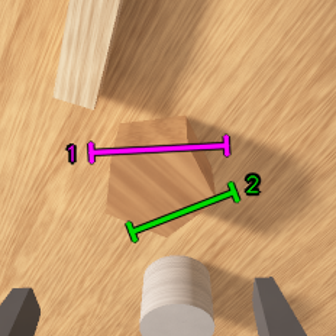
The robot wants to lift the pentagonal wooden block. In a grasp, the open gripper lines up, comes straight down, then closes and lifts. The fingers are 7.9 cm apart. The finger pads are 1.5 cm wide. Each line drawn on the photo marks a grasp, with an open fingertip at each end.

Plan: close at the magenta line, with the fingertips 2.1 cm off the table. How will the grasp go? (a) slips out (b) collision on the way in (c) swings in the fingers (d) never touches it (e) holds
e
